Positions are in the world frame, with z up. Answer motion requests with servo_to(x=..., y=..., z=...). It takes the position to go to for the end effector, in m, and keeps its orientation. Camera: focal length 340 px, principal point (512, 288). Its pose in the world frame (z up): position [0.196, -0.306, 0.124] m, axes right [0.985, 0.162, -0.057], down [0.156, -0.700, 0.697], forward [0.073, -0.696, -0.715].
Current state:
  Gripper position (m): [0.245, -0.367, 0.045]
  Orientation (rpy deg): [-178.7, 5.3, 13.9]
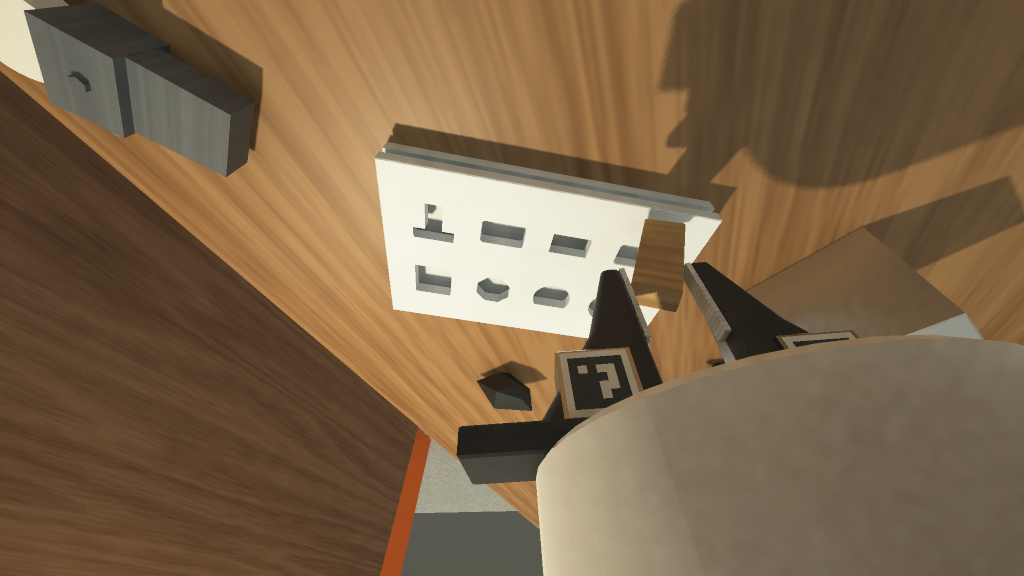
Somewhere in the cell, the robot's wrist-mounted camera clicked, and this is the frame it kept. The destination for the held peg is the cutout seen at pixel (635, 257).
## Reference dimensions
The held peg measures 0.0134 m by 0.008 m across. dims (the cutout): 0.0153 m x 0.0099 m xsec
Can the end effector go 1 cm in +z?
servo_to(x=0.245, y=-0.367, z=0.055)
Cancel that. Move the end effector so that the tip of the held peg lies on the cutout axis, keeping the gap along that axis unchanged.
servo_to(x=0.244, y=-0.385, z=0.045)
